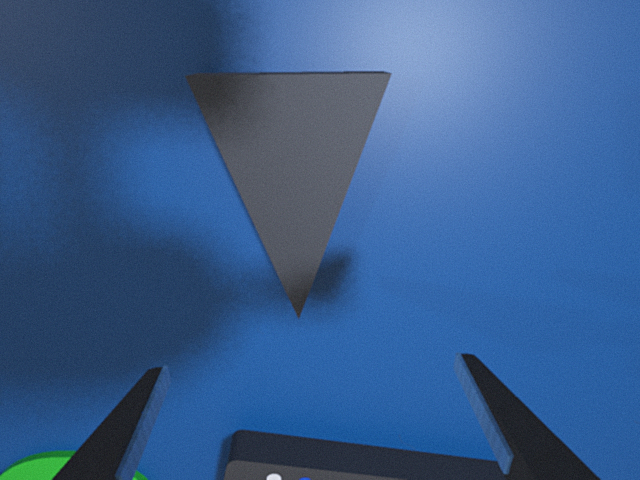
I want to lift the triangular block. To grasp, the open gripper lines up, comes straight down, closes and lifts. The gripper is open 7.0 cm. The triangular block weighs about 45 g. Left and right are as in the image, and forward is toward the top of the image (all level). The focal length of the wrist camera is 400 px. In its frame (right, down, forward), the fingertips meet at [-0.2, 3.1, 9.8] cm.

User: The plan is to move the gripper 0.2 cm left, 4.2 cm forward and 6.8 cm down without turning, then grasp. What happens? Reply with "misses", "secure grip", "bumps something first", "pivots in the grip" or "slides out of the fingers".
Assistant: secure grip

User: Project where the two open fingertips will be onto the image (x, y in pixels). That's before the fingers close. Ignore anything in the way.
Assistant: [203, 141] and [400, 135]

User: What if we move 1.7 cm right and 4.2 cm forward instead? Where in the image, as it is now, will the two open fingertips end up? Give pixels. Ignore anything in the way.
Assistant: [223, 210] and [566, 198]

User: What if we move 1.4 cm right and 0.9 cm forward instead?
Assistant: [223, 343] and [516, 330]

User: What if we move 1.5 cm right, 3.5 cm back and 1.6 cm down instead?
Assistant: [251, 417] and [468, 406]
